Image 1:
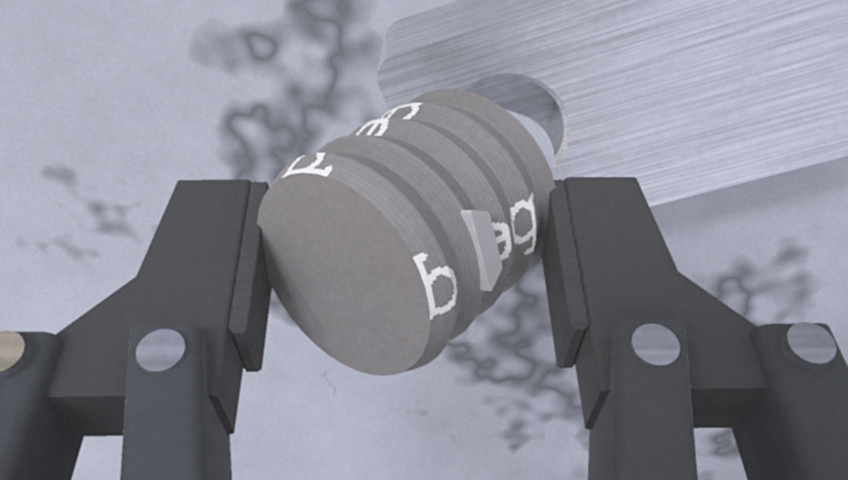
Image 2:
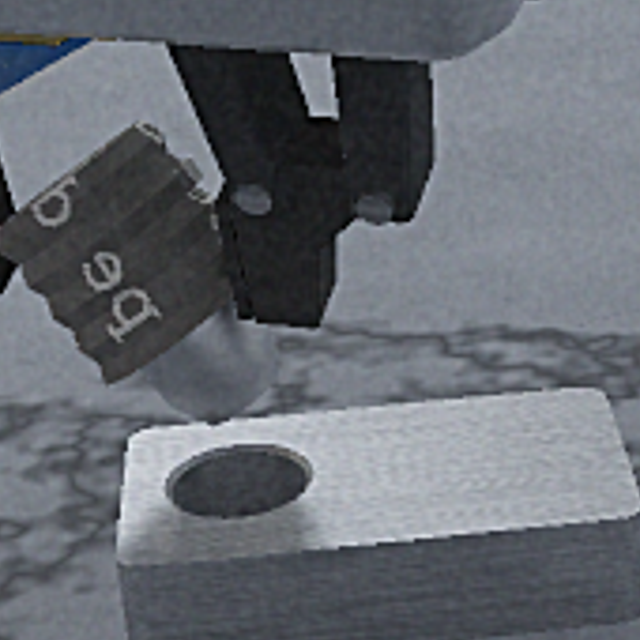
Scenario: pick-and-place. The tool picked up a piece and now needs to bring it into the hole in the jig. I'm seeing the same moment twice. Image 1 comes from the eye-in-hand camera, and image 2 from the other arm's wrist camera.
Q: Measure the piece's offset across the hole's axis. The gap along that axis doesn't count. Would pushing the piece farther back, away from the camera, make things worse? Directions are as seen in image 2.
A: Yes
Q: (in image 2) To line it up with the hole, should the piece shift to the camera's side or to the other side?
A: the camera's side
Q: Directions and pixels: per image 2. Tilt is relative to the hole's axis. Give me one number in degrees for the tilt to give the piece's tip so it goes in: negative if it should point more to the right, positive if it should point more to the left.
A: +31°
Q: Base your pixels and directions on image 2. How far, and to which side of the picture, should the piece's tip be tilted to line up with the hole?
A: 31° to the left
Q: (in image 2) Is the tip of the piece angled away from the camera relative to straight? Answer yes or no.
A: no
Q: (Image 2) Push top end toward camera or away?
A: toward
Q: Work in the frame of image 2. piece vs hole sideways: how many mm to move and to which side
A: 2 mm, left
